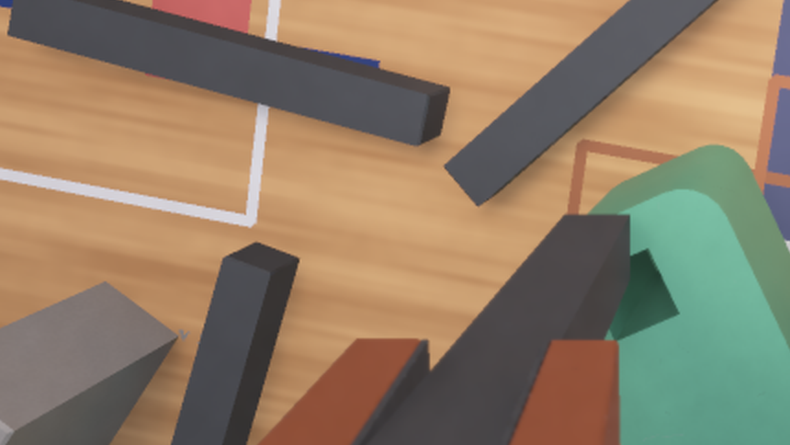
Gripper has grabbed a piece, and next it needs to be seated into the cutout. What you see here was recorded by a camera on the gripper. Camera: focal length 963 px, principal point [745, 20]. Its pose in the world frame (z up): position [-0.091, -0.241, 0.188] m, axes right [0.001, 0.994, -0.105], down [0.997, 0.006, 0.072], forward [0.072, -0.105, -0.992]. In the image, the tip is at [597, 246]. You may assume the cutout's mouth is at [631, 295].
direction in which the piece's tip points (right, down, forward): [0.00, -0.02, 1.00]
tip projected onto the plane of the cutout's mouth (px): [601, 241]
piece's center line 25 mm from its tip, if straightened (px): [549, 302]
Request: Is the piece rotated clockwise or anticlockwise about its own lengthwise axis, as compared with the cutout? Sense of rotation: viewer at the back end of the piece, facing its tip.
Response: clockwise
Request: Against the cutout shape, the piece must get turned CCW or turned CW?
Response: CCW
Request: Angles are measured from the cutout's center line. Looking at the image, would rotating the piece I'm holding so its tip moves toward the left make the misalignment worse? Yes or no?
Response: Yes
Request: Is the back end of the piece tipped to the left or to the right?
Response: right
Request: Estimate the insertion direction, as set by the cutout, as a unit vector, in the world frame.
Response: [0.00, 0.00, -1.00]
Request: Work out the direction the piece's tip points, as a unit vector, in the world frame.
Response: [0.05, -0.10, -0.99]
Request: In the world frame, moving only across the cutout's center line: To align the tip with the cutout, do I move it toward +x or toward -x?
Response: +x
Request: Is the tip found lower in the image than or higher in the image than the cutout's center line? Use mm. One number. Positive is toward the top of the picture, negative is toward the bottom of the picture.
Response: 8.8
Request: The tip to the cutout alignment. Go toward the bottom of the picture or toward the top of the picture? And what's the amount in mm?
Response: 8.8 mm down
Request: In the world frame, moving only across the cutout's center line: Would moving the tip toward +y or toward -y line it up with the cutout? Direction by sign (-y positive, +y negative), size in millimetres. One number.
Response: -4.9
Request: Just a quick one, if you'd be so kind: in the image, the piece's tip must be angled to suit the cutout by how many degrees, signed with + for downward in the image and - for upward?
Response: -3°
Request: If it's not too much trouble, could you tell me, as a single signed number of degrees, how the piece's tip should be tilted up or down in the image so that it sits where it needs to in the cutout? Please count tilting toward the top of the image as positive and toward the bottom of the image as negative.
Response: +3°
